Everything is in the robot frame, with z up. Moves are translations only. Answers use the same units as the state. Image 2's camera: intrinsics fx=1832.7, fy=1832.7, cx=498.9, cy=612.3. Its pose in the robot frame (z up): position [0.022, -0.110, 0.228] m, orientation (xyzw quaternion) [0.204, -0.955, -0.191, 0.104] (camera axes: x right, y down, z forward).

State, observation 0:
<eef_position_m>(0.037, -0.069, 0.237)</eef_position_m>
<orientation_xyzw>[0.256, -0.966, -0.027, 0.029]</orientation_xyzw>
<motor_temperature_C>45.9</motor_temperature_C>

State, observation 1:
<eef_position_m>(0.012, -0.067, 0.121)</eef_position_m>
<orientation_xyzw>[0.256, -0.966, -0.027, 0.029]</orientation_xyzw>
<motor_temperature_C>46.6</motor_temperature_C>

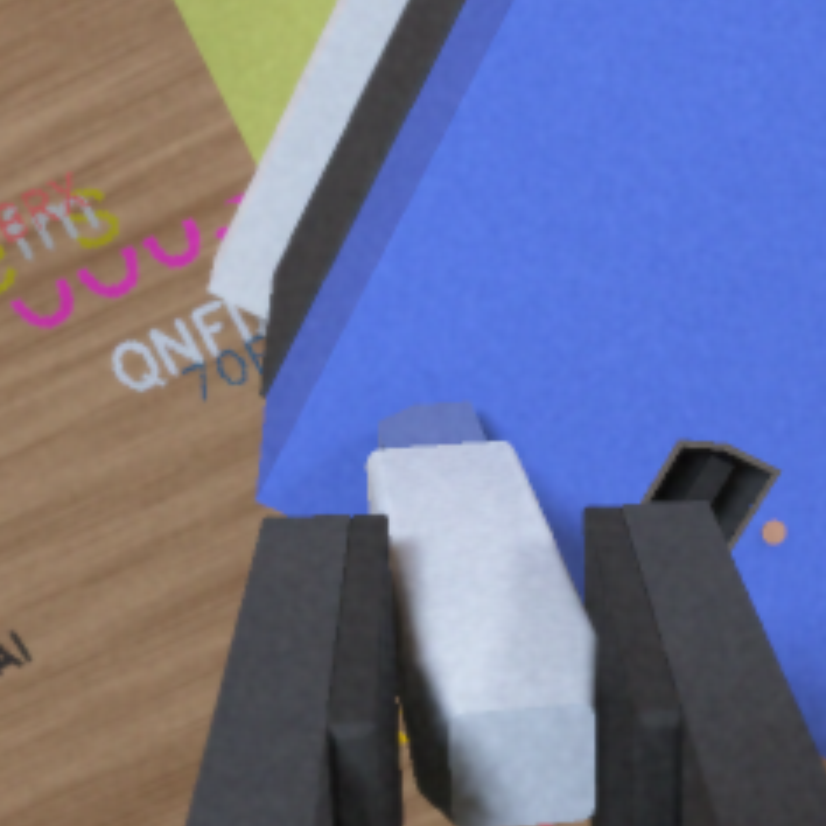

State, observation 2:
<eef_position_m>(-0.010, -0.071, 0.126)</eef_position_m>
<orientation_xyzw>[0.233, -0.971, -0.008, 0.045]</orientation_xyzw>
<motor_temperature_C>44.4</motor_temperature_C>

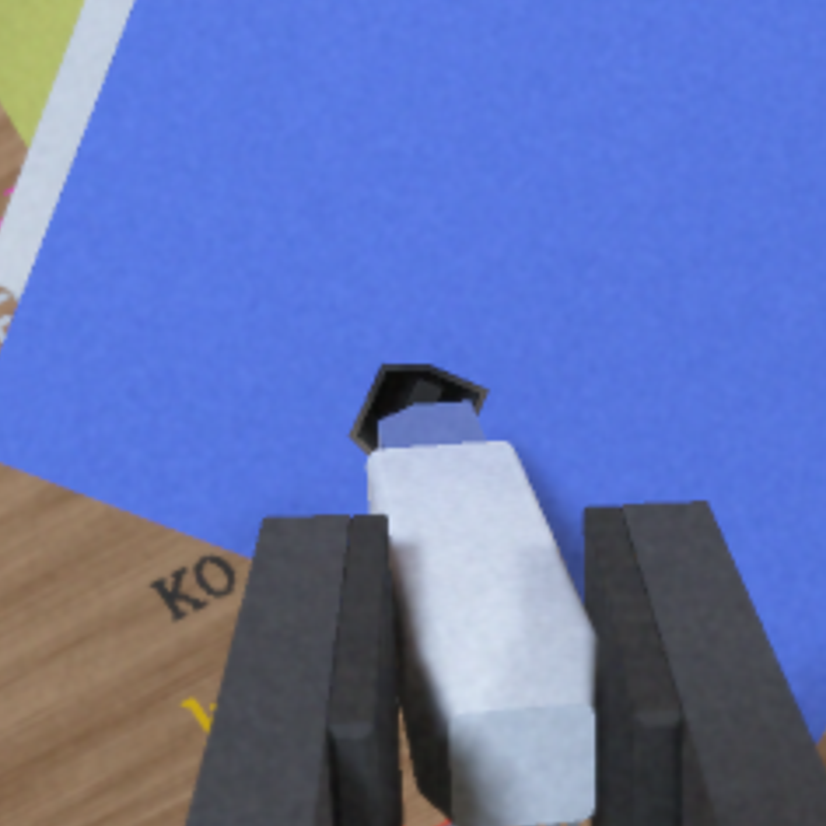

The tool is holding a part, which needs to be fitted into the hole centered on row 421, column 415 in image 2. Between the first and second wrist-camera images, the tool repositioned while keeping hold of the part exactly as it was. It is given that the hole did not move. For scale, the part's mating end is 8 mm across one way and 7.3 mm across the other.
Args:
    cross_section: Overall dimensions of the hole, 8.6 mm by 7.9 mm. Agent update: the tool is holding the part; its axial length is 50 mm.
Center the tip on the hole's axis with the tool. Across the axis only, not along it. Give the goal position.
(-0.010, -0.071, 0.126)
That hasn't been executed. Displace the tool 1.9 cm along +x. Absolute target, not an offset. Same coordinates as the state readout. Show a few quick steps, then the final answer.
Now at (-0.010, -0.071, 0.126)
Move by (0.019, 0.000, 0.000)
x: -0.010 + 0.019 = 0.009
y: -0.071 + 0.000 = -0.071
z: 0.126 + 0.000 = 0.126
Answer: (0.009, -0.071, 0.126)
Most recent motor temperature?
44.4 C
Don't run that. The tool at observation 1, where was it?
(0.012, -0.067, 0.121)
